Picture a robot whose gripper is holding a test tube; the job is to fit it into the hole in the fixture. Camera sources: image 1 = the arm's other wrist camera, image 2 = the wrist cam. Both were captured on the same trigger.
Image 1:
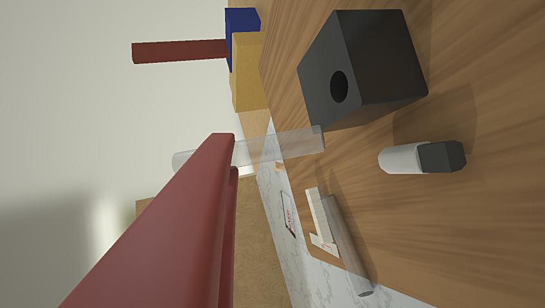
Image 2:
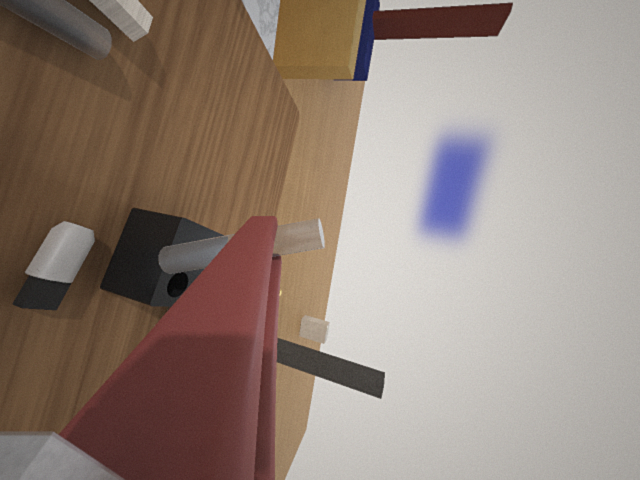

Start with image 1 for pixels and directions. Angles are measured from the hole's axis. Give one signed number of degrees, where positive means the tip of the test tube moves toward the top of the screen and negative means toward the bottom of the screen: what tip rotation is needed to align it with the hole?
-3
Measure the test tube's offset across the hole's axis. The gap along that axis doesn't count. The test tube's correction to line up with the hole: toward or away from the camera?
Toward
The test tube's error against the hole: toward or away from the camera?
Away
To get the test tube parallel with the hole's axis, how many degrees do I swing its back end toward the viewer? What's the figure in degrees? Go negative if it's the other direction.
22
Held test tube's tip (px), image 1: (322, 138)
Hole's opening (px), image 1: (338, 87)
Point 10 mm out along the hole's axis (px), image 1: (324, 88)
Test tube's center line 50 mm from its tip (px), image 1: (250, 151)
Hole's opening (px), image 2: (178, 284)
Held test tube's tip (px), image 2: (168, 260)
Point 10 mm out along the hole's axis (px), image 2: (188, 287)
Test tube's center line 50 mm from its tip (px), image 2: (239, 247)
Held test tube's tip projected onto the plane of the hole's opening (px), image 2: (155, 257)
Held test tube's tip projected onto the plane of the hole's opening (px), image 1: (336, 135)
